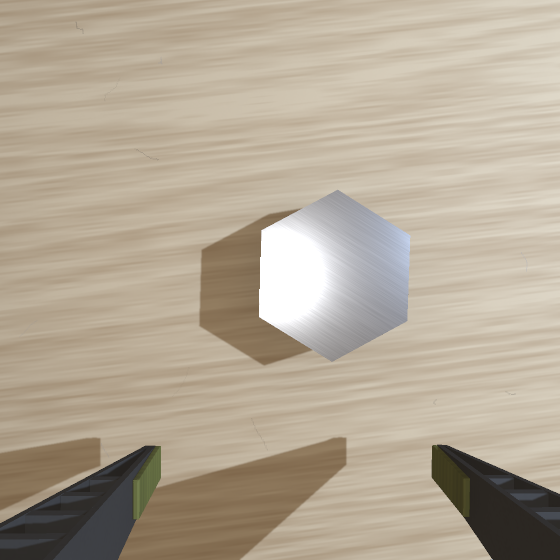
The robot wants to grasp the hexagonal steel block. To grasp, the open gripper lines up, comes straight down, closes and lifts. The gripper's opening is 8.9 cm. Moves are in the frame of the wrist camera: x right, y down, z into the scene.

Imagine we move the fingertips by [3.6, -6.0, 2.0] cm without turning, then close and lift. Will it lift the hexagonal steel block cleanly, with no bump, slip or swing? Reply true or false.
false

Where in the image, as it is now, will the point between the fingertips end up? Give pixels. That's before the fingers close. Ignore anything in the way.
[390, 278]

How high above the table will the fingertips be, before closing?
1.4 cm

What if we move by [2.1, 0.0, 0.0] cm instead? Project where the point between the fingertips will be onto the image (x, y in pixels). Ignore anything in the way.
[362, 461]

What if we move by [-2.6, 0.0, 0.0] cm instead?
[217, 461]

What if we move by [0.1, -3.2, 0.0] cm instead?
[301, 365]
